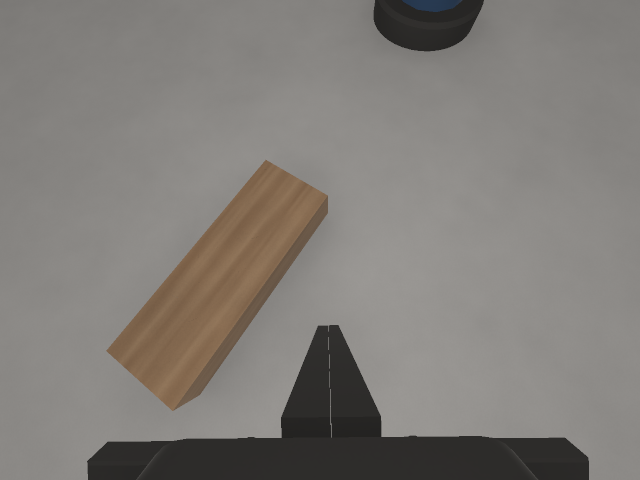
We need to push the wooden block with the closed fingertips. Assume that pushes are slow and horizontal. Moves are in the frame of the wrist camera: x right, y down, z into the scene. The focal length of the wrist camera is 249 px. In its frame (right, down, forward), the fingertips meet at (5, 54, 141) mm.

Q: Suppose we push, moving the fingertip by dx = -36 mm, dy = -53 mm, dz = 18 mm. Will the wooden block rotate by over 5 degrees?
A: Yes

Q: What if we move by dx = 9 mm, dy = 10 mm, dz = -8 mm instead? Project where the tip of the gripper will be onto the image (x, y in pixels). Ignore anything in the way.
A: (345, 360)

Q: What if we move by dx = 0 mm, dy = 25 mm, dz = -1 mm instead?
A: (328, 380)

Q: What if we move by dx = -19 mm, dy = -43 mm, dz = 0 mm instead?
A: (294, 258)

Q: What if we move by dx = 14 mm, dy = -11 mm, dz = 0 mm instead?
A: (352, 315)
